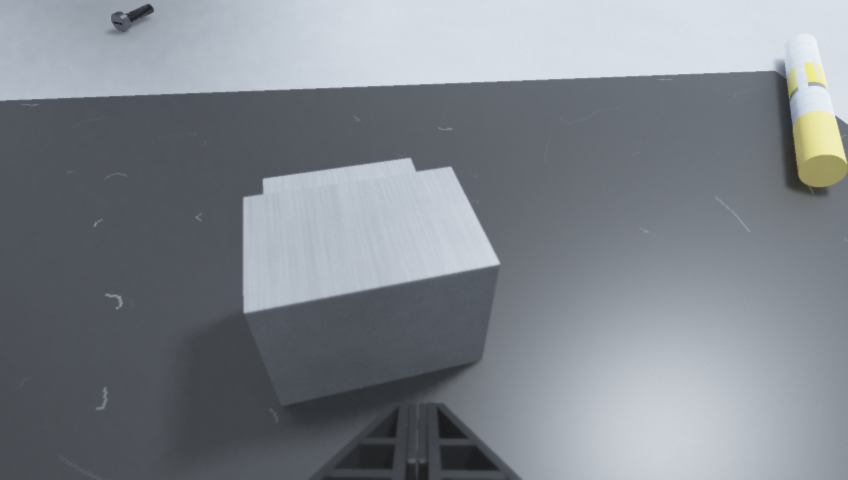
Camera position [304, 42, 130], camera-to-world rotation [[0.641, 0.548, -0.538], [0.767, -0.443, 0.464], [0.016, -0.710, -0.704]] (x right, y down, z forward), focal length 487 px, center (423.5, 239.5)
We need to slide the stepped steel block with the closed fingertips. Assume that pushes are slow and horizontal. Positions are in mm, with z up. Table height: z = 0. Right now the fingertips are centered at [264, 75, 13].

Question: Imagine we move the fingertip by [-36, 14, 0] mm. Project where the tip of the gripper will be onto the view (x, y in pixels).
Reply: [376, 308]

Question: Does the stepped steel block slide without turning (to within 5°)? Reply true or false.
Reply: true
